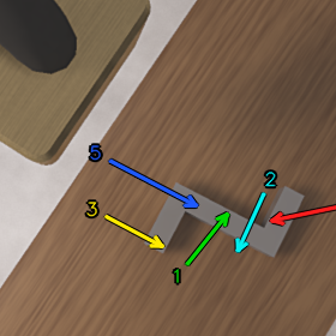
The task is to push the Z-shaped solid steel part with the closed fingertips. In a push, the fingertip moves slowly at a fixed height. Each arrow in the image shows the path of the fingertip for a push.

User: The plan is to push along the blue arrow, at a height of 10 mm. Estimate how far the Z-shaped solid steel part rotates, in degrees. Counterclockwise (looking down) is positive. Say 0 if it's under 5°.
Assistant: 0

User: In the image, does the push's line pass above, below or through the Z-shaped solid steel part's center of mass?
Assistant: Through it

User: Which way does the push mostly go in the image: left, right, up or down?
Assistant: right
